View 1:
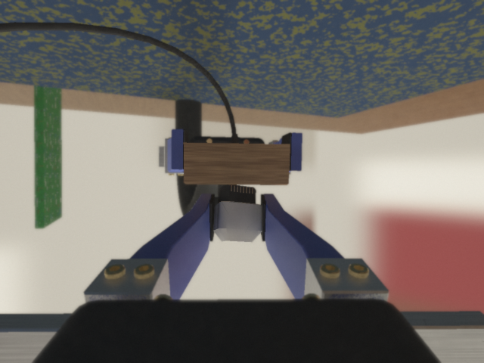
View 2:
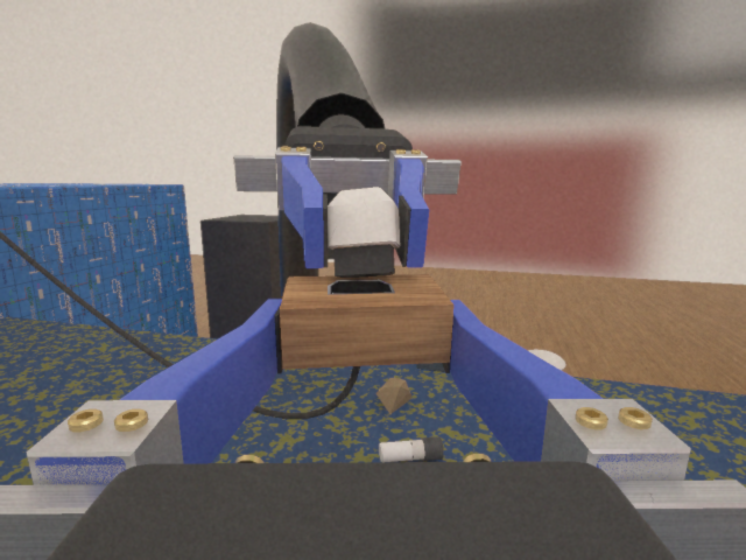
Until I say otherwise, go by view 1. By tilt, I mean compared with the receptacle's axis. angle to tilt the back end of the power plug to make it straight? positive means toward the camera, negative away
-21.1°
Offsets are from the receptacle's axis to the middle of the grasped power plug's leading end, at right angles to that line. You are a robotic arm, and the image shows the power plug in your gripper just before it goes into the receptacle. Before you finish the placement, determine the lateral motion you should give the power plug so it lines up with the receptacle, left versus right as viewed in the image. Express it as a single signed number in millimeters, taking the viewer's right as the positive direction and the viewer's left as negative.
-3 mm
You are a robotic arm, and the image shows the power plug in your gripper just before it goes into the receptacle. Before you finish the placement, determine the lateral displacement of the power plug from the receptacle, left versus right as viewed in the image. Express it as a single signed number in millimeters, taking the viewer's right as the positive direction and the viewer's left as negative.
+3 mm
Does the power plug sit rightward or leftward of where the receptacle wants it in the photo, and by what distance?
Rightward, 3 mm
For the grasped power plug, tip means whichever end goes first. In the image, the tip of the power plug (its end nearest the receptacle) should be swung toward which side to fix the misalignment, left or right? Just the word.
left
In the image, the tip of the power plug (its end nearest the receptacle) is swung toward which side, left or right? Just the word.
right
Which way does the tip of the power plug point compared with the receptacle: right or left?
Right
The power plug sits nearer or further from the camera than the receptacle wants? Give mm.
Nearer, 3 mm.
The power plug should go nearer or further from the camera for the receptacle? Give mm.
Further, 3 mm.
